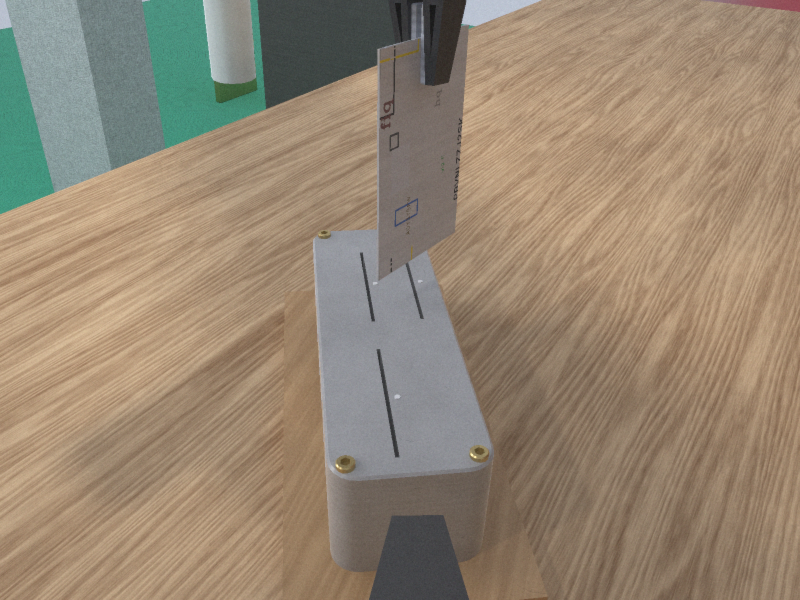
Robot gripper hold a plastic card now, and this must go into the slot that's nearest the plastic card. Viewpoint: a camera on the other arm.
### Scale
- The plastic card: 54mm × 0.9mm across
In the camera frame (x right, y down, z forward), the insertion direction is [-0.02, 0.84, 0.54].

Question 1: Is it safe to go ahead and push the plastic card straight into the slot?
Not yet. Twist the plastic card 44.1° counterclockwise, as seen from its upper end. Shift the plastic card 2 mm left. Then guide it straight in.
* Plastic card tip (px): (418, 255)
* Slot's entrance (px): (412, 282)
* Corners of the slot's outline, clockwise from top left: (402, 251), (405, 251), (423, 317), (420, 317)
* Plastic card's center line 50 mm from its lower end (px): (422, 136)
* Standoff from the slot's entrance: 13 mm
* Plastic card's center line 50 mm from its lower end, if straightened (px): (423, 137)
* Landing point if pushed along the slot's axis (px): (417, 282)
